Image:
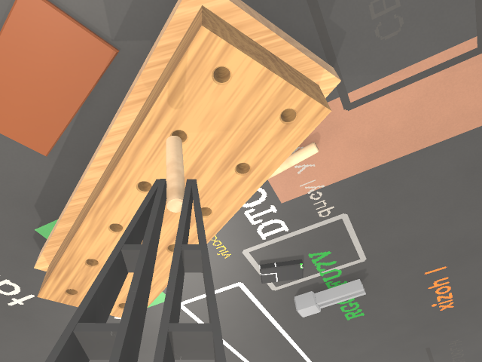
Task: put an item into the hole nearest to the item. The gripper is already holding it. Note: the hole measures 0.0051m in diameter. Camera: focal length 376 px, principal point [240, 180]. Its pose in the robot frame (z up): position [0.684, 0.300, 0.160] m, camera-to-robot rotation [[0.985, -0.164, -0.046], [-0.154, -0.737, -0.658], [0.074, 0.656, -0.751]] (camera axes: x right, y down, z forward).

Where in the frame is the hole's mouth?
[179, 137]
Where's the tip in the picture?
[173, 141]
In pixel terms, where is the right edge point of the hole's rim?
[186, 138]
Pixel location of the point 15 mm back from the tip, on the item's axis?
[175, 171]
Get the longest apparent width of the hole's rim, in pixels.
16
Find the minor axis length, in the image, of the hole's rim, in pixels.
13
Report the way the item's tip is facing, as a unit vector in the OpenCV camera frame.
[-0.16, -0.65, 0.74]
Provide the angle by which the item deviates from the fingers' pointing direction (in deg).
9
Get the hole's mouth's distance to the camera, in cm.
12.8 cm
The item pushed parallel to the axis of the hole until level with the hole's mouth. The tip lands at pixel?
[175, 128]
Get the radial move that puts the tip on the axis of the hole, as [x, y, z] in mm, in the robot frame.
[0.3, -3.6, 0.0]
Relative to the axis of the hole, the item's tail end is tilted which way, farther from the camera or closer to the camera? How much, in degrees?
1° closer
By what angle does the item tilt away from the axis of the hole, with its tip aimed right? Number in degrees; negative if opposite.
-5
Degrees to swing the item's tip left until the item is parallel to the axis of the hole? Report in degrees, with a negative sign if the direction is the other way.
-5
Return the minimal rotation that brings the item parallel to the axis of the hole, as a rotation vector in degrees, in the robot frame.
[-1, -5, 0]
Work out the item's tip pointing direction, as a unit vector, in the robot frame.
[-0.08, 0.01, -1.00]
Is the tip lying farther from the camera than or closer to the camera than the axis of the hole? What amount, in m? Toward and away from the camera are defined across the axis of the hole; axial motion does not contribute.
0.003 m closer
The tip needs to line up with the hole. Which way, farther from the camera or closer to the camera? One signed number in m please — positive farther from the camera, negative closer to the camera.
0.003
